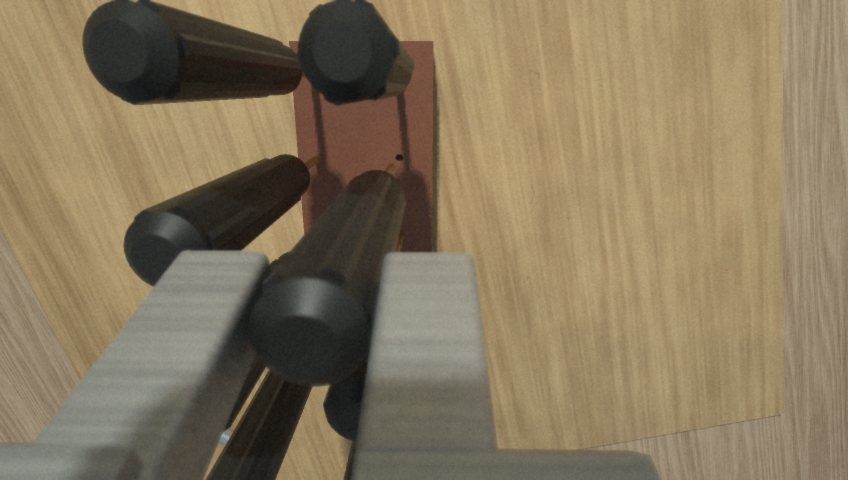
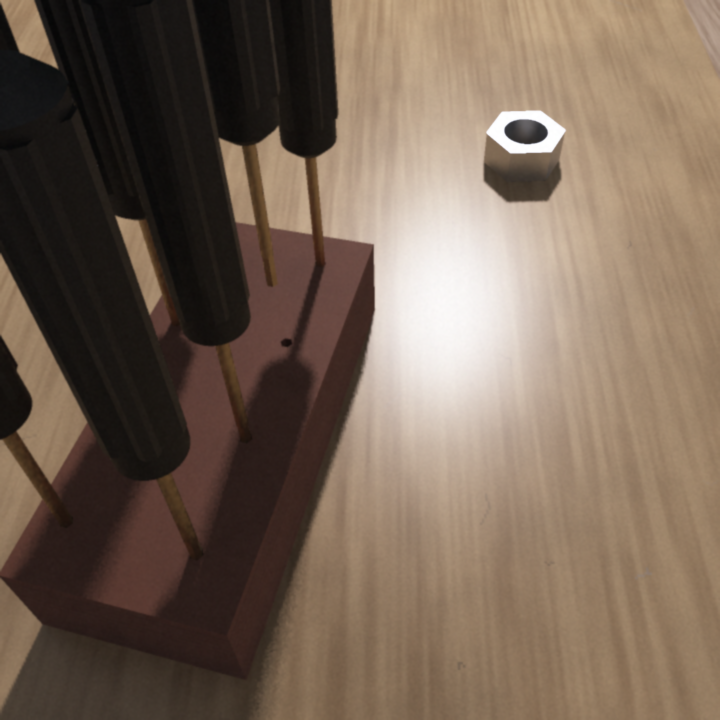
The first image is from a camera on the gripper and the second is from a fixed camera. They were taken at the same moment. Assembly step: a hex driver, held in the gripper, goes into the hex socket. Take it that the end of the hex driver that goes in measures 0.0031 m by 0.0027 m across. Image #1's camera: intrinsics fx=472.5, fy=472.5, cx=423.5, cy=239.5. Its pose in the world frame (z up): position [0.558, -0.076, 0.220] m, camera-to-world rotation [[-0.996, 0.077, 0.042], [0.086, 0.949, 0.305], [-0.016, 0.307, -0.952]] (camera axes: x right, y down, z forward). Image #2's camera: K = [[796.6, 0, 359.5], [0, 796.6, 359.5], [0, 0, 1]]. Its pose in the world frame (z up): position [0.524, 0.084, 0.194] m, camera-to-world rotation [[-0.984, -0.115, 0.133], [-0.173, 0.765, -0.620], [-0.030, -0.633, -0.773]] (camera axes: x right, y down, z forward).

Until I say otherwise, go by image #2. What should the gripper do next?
Move the hex driver 1.2 mm to the right and 0.5 mm toward the viewer. Then push it straight in.
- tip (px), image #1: [391, 167]
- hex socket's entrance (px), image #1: [399, 157]
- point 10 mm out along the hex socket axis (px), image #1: [397, 161]
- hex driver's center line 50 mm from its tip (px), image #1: [375, 199]
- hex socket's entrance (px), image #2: [286, 342]
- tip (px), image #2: [272, 283]
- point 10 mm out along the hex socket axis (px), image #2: [282, 318]
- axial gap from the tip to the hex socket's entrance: 22.6 mm
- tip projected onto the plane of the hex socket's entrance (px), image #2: [281, 341]
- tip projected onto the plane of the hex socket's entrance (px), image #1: [396, 158]
